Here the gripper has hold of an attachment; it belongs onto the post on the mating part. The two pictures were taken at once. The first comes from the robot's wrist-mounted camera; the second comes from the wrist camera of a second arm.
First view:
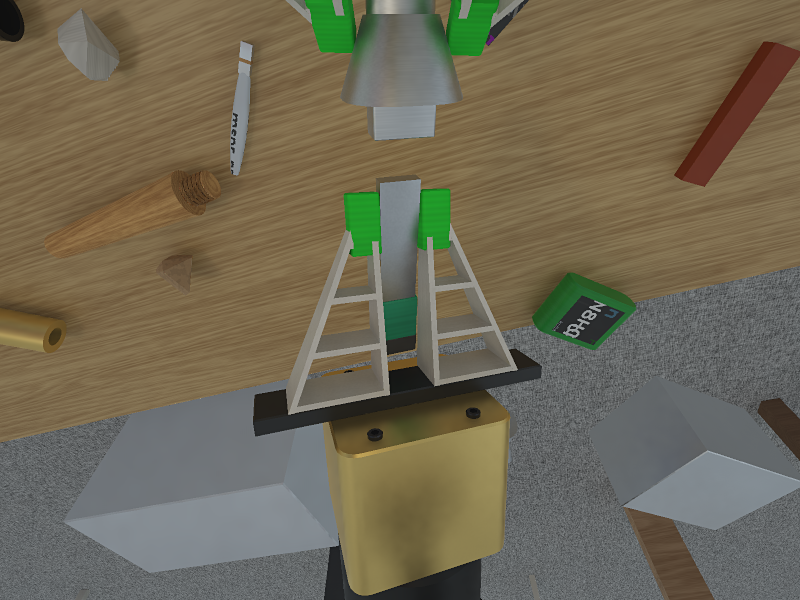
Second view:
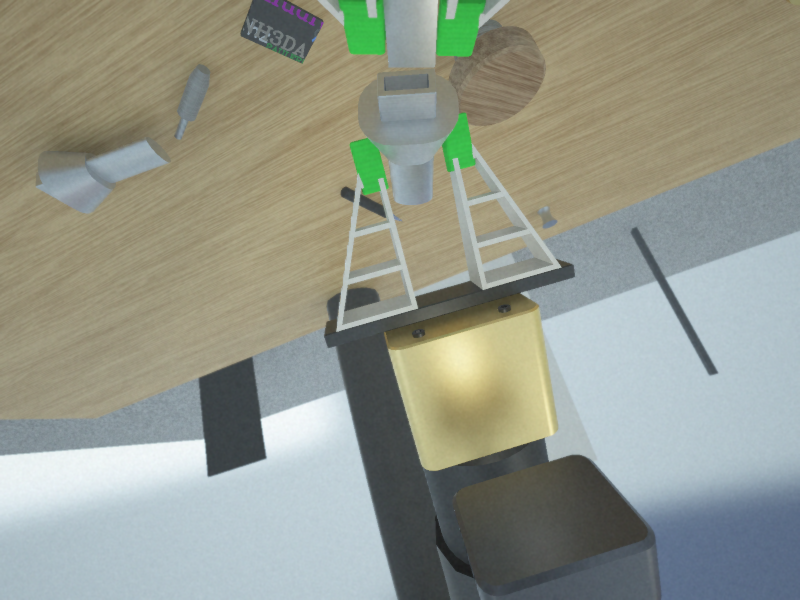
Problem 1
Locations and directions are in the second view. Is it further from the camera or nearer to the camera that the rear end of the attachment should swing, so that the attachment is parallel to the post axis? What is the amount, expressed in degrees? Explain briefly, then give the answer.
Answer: Leading end at (406, 82)
50 mm back along its center line: (411, 177)
If it were straight, that would be at (409, 178)
The difference has a component of 1.0 px further from the camera
At about 1.94 px/mm, that's 1.0 / 1.94 = 0.5 mm
Its rear end leans asin(0.5 / 50) = 1° that way, so its leading end points nearer to the camera
Answer: nearer, 1°
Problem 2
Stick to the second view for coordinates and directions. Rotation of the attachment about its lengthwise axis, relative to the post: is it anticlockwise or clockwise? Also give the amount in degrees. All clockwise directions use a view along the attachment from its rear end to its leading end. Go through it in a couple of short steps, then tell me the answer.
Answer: Across its leading end, its midline runs from (377, 84) to (435, 80)
Matched to the post, that would run from (377, 82) to (435, 81)
So it's rolled about 4° clockwise
Answer: clockwise, 4°
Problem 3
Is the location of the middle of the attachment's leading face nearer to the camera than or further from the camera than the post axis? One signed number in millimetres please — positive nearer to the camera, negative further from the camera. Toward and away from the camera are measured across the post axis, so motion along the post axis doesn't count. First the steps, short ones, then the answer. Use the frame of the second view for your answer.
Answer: The second view: leading end at (406, 82), post at (412, 61)
The first view: leading end at (400, 135), post at (398, 178)
Let g be the gap along the axis, d the offset away from the second view's camera, and s the offset to the right in the second view
s ≈ -1.9 mm
In the second view it looks 5.8 mm out along the axis: 0.76 g - 0.65 d - 0.01 s = 5.8
In the first view it looks 12.8 mm out along the axis: 0.95 g + 0.31 d - 0.08 s = 12.8
Solving: g = 11.7 mm, d = 4.8 mm
Answer: -4.8
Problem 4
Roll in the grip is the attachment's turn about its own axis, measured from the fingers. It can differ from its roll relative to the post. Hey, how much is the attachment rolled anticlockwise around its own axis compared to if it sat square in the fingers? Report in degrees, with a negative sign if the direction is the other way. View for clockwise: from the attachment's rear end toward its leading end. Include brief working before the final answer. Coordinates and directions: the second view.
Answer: Across its leading end, its midline runs from (377, 84) to (435, 80)
Square in the fingers, that would run from (378, 90) to (434, 74)
So it's rolled about 15° anticlockwise
Answer: 15
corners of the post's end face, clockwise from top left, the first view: (375, 178), (415, 174), (420, 179), (379, 183)
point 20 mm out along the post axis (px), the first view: (399, 108)
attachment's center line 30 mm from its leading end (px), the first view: (400, 14)
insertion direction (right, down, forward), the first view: [-0.02, 0.81, 0.58]
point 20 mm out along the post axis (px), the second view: (413, 114)
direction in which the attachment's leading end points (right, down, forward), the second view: [-0.06, -0.32, -0.95]
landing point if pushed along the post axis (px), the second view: (405, 48)
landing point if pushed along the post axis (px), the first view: (400, 173)
